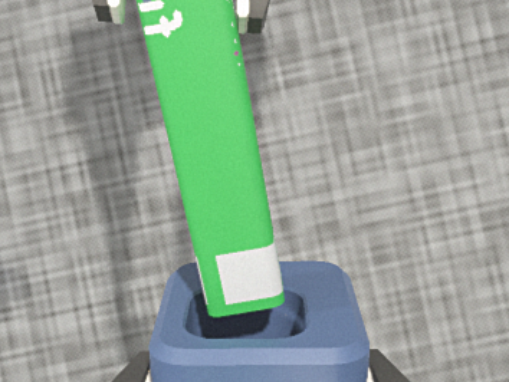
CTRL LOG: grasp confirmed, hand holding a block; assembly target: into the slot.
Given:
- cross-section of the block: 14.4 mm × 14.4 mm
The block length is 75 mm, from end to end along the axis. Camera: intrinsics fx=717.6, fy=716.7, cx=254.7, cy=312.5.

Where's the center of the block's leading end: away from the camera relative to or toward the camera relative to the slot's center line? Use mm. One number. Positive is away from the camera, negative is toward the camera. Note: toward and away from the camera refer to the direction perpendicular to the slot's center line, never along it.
3.1

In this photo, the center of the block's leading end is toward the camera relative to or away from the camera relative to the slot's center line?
away

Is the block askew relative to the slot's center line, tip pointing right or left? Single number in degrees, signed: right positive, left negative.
10

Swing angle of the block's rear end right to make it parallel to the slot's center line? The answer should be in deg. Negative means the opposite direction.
10

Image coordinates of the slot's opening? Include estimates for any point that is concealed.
(246, 310)

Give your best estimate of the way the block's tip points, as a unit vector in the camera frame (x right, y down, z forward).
[0.17, 0.88, 0.44]

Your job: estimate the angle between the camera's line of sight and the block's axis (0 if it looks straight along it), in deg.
65°

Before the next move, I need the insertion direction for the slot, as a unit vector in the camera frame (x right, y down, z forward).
[0.01, 0.90, 0.44]

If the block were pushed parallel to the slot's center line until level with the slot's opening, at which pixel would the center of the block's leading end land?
(246, 303)

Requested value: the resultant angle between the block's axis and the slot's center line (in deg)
10°
